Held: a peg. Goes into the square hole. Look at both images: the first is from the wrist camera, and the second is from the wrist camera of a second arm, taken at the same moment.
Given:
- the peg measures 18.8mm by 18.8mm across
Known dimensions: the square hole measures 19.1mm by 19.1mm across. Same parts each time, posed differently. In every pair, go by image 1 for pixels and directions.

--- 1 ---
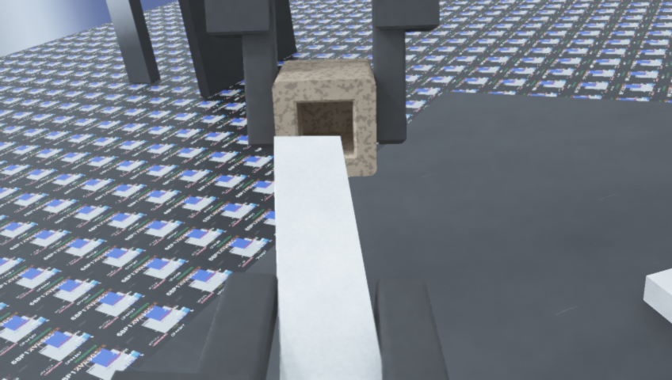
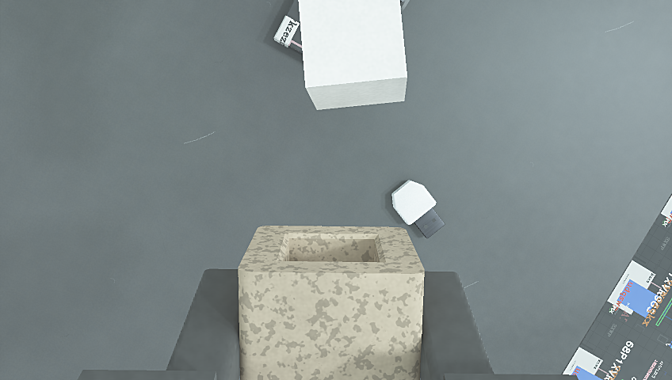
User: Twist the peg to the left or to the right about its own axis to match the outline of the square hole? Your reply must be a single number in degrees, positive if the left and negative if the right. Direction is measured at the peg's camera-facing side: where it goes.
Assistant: 4
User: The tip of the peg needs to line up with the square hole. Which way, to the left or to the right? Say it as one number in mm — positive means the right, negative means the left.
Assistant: 4.8
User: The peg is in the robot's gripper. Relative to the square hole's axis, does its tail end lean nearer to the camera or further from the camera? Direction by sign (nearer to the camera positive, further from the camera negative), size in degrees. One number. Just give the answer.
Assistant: -15
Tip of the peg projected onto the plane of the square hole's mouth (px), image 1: [311, 131]

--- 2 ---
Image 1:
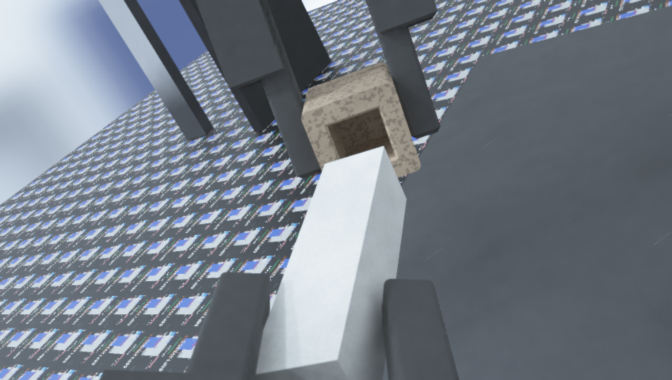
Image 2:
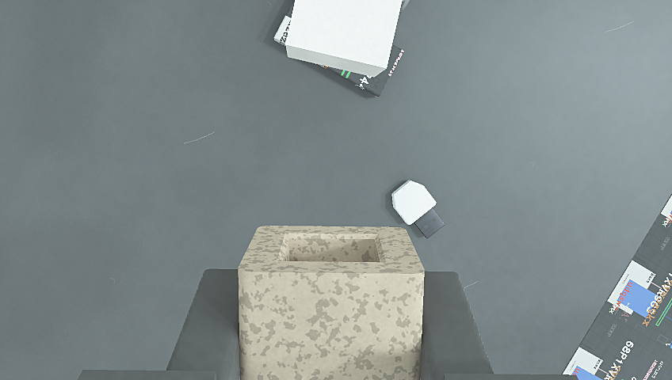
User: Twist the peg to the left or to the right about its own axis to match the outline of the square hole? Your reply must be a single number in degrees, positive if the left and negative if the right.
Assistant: -3
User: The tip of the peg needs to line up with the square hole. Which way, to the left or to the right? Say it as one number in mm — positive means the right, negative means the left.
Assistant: -0.1
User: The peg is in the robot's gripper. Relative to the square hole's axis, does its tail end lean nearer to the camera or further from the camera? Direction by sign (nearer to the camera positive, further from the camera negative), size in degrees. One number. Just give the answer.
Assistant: -9
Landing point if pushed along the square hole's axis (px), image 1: [362, 142]
